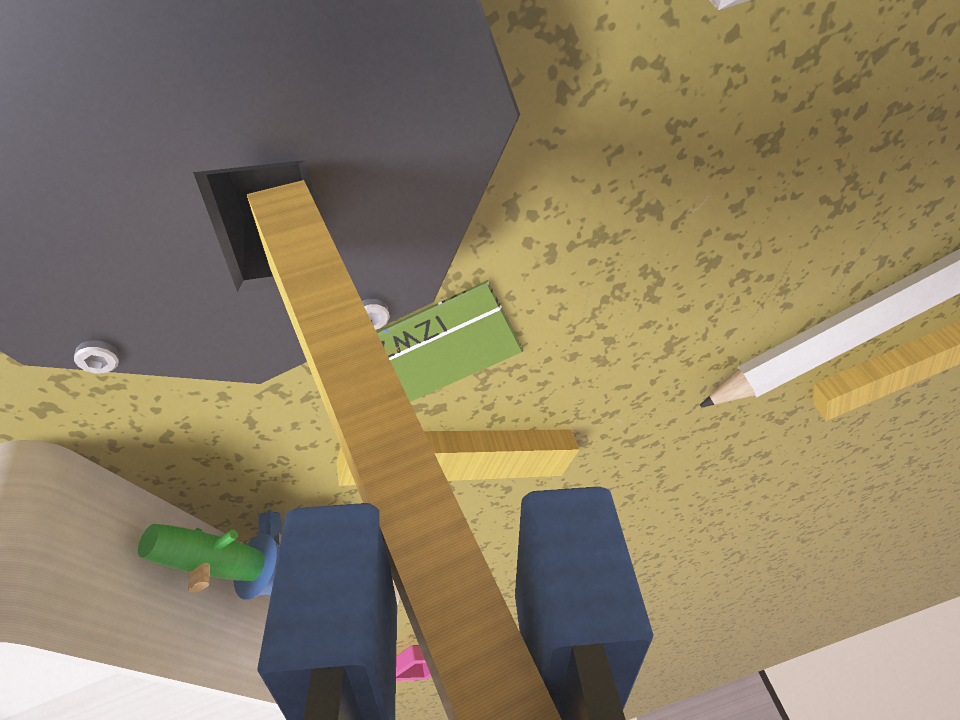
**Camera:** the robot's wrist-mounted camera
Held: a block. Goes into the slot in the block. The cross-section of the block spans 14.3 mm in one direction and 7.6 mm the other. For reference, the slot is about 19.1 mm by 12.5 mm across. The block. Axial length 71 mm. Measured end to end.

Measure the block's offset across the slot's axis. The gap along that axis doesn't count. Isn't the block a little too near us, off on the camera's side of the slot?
Yes
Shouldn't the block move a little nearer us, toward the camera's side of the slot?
No
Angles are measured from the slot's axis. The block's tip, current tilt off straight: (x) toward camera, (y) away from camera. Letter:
x
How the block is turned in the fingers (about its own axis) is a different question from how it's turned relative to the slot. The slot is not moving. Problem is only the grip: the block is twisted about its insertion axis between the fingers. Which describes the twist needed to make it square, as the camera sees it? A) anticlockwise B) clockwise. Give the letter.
A
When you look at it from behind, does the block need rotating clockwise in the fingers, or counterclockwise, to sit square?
counterclockwise
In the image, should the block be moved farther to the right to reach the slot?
No
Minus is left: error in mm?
2.3 mm
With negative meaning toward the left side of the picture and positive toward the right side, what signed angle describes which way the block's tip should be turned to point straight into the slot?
+14°
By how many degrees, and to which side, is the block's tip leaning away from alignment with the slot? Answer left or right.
14 degrees, left
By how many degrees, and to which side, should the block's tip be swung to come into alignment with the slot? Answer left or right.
14 degrees, right
